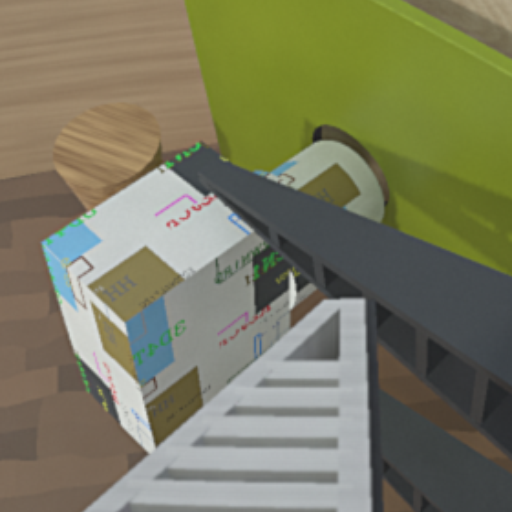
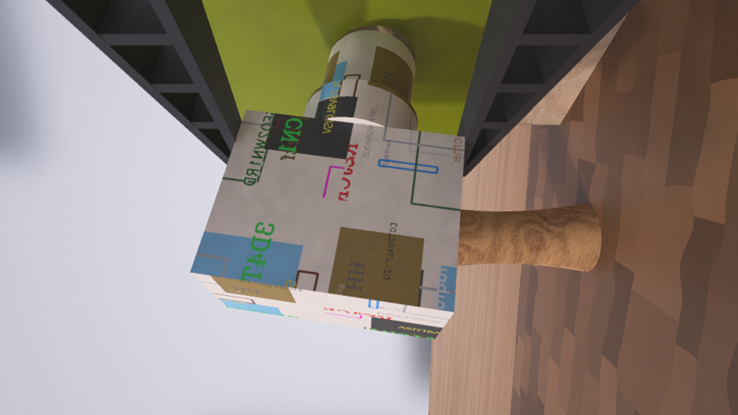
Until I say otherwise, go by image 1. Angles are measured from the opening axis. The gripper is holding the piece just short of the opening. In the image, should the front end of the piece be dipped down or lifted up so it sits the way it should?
up

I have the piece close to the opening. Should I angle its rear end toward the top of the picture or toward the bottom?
Bottom

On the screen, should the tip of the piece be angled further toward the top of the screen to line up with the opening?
Yes

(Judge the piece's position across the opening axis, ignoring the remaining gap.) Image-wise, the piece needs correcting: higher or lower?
Higher

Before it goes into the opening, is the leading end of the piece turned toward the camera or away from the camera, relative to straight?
away

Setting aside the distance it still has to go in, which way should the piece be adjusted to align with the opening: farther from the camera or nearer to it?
Farther
